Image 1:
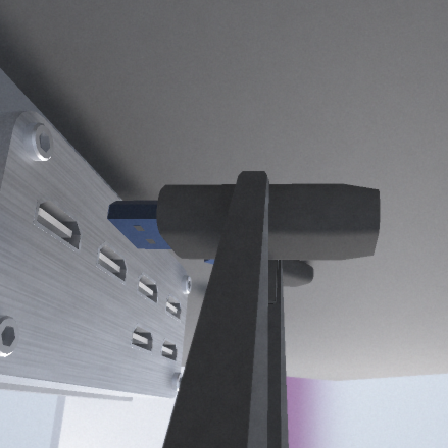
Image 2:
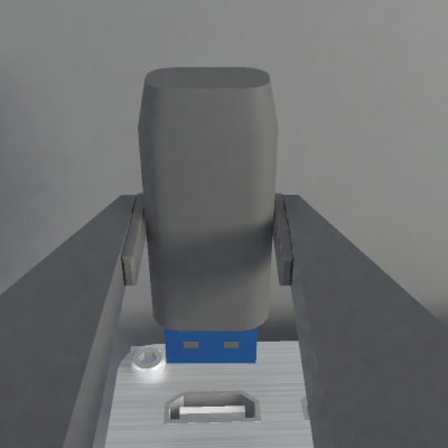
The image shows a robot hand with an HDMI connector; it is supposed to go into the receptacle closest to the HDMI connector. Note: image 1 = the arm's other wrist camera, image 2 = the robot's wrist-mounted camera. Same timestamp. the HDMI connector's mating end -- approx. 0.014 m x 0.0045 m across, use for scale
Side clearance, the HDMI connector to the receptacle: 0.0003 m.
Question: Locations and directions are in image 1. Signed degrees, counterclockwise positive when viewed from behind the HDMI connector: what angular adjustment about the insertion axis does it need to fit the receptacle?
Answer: +2
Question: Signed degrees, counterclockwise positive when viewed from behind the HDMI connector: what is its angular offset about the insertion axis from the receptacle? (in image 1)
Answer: -2
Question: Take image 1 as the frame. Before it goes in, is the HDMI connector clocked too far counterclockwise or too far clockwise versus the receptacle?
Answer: clockwise
